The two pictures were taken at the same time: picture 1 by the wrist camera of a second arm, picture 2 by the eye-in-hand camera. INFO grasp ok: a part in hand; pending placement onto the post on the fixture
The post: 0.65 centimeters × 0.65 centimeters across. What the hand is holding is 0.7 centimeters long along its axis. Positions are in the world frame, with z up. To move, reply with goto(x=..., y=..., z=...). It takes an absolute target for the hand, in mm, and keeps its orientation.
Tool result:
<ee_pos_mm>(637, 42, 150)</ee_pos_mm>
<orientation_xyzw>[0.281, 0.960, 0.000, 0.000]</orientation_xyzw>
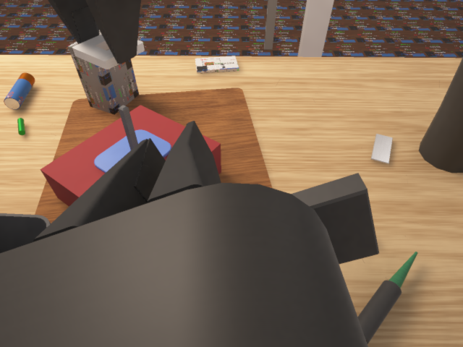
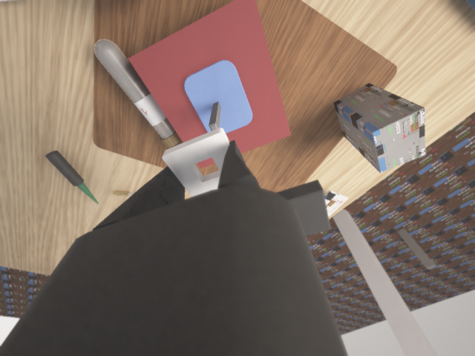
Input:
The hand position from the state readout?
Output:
(637, 42, 150)
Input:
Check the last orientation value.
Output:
[0.281, 0.960, 0.000, 0.000]
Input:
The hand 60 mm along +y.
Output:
goto(x=637, y=102, z=150)
